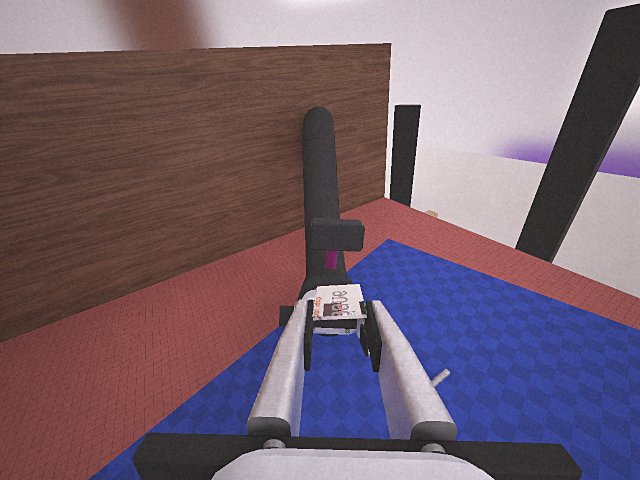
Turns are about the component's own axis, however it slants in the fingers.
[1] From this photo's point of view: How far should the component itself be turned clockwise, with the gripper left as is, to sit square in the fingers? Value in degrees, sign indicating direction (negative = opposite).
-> 5
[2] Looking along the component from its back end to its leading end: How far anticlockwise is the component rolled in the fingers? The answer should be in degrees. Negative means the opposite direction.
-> 5
